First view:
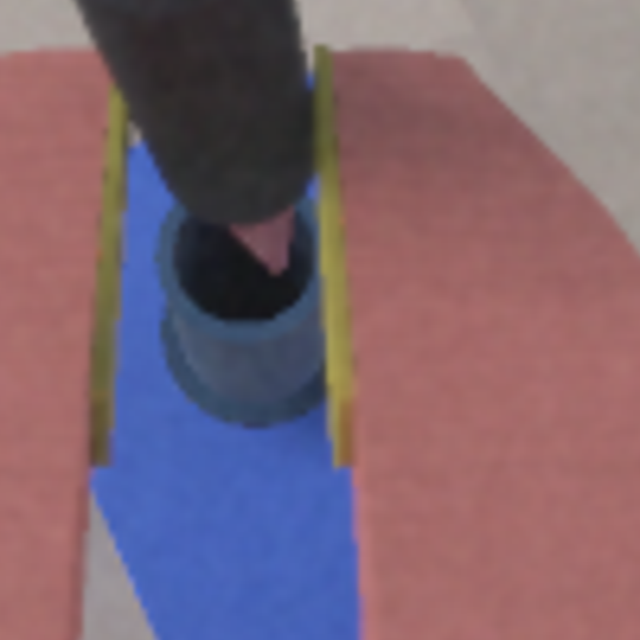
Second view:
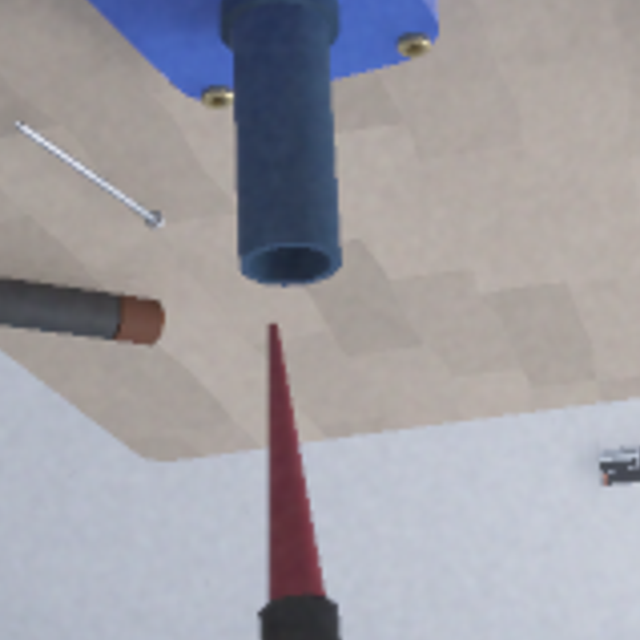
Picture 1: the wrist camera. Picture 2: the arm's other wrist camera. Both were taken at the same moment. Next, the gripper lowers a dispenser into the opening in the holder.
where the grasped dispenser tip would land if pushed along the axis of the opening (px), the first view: [278, 284]
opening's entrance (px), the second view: [290, 265]
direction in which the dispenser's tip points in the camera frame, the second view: [-0.09, -0.96, 0.26]
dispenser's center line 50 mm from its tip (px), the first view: [225, 108]
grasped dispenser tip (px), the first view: [276, 261]
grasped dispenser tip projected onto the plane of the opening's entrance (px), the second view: [270, 258]
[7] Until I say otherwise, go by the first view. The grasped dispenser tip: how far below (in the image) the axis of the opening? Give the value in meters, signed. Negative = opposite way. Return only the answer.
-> 0.0025
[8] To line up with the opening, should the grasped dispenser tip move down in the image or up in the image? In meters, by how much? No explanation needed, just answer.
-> up, 0.0025 m
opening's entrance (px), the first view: [244, 255]
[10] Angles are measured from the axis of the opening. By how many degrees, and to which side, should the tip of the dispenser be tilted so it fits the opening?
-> 2.5° to the left
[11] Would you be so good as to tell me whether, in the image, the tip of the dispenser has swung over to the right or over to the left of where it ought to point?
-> It has swung 2.5° over to the right.
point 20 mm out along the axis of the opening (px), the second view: [296, 396]
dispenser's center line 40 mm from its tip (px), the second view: [297, 607]
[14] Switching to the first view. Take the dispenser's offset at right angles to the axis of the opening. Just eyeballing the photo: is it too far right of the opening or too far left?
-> It's too far right.
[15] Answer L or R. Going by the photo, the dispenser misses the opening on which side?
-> R
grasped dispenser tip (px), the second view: [272, 325]
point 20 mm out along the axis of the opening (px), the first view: [236, 205]
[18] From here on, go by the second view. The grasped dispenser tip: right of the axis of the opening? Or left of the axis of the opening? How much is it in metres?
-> left, 0.0028 m
